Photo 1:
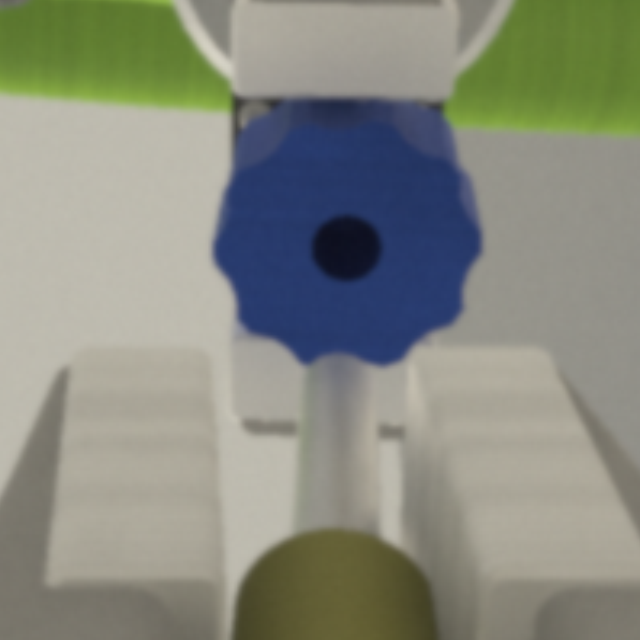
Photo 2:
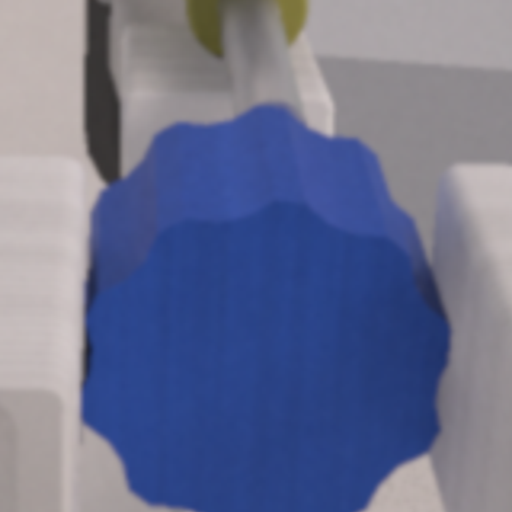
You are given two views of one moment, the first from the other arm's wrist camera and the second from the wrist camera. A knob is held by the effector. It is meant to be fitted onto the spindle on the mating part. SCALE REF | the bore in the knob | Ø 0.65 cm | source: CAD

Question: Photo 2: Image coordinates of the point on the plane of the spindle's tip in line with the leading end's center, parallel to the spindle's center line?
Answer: [232, 138]

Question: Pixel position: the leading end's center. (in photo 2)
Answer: [249, 263]

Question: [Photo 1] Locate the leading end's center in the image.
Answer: [346, 248]

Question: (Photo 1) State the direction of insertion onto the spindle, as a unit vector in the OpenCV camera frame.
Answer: [-0.09, 0.38, -0.92]

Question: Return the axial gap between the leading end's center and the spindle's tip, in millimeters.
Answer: 25.2

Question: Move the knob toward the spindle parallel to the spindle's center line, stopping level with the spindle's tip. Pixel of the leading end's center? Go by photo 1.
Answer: [345, 350]

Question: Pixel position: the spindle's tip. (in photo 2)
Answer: [272, 134]

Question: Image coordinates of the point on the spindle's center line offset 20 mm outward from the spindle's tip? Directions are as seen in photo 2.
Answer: [291, 229]

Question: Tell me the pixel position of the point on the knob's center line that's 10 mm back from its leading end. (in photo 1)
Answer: [346, 215]

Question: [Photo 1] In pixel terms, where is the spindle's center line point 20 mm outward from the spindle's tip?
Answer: [339, 302]

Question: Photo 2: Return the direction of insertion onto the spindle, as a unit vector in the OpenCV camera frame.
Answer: [-0.01, -0.38, 0.93]

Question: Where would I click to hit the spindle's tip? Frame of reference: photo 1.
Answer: [338, 389]
